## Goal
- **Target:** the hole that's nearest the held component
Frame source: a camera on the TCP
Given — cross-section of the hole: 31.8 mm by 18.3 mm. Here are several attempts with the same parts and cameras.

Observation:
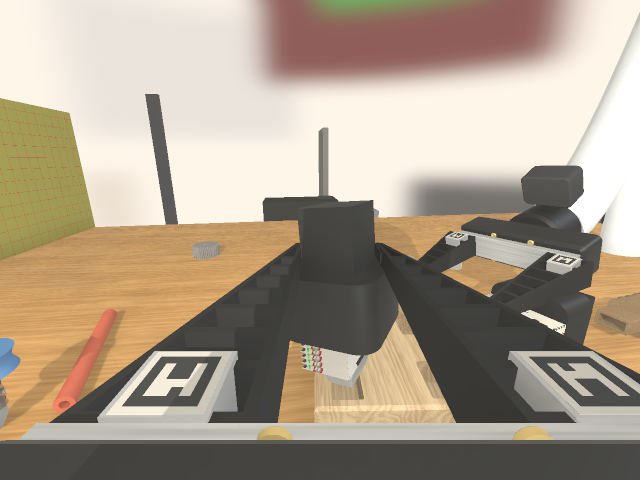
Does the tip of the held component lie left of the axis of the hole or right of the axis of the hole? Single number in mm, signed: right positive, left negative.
1.4
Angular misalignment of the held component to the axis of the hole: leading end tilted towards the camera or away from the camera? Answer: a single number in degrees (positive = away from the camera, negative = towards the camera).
-4.3
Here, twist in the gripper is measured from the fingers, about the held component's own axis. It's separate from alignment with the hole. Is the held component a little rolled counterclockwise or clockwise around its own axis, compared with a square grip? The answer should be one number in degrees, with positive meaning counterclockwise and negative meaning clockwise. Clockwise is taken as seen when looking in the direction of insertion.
-27.5
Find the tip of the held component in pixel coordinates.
[348, 371]
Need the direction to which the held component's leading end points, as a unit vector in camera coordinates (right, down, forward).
[0.08, 0.98, 0.19]
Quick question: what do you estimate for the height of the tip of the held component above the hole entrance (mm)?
11.0

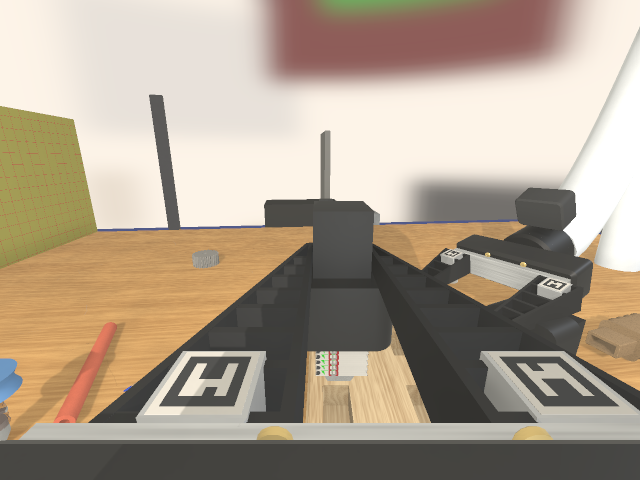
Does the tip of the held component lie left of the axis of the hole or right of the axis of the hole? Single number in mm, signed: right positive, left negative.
0.0
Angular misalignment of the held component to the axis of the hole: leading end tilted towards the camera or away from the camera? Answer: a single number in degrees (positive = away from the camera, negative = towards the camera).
0.0
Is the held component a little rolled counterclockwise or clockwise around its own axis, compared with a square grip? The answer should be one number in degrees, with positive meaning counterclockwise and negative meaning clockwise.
0.0
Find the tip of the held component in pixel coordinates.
[337, 366]
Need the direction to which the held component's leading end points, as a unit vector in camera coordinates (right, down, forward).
[0.00, 0.96, 0.27]
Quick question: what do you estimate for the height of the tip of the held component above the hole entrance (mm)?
28.6
